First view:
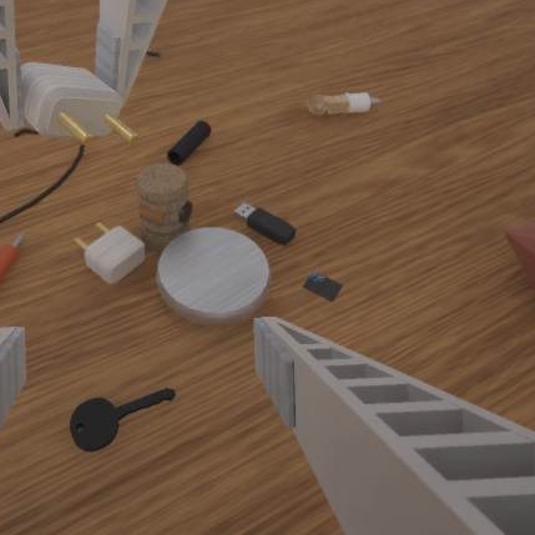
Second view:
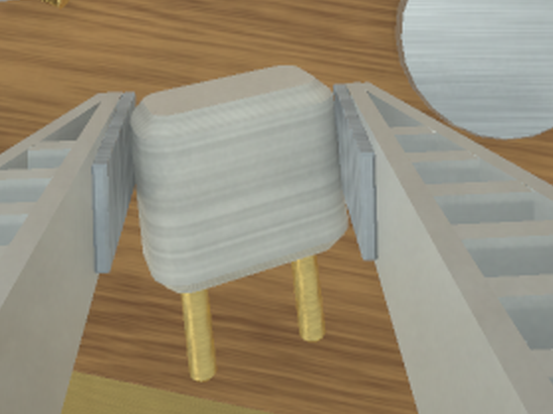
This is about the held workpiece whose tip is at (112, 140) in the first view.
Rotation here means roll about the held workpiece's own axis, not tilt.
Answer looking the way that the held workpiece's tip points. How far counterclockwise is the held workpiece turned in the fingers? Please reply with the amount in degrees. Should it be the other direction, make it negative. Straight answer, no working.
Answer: +17
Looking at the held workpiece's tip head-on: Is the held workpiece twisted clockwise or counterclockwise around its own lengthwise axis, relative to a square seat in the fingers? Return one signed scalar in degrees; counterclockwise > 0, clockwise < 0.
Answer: -17
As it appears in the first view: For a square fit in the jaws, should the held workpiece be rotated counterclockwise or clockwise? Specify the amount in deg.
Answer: 17° counterclockwise
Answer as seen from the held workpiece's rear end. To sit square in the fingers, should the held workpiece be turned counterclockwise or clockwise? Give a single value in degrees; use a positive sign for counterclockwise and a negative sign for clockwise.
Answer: -17
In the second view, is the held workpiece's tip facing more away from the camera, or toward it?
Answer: away
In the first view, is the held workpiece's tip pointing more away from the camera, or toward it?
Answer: toward
